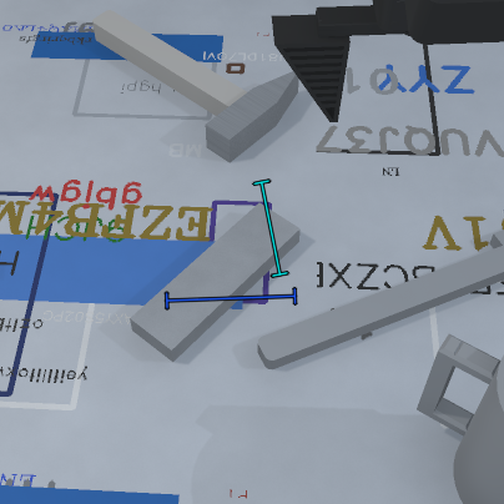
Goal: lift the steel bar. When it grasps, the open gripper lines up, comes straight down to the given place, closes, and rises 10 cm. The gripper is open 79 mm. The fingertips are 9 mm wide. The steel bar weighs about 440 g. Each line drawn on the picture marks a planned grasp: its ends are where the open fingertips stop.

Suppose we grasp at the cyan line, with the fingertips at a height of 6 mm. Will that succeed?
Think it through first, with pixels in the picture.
Open fingertips: [261, 182] and [279, 274]
Way in: clear.
The fingers overlap it by 8 mm from their tips.
They meet a corner or a slope.
That's too steep for friction to hold.
Answer: No.
